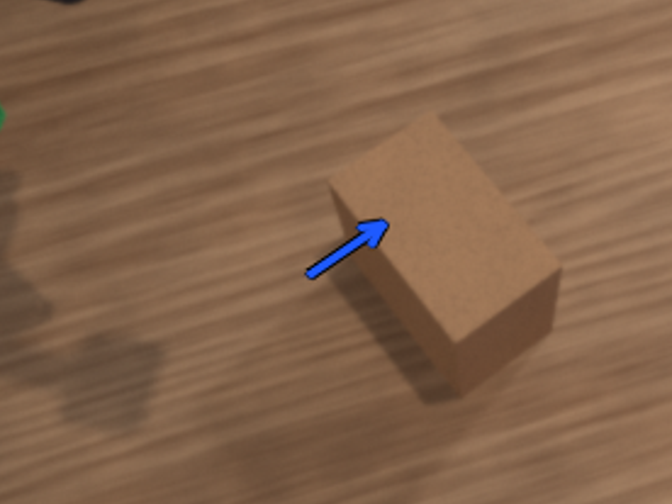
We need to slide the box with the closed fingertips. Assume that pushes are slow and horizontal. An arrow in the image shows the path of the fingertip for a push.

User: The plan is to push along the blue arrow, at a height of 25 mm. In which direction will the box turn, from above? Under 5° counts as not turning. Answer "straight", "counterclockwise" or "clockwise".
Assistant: clockwise
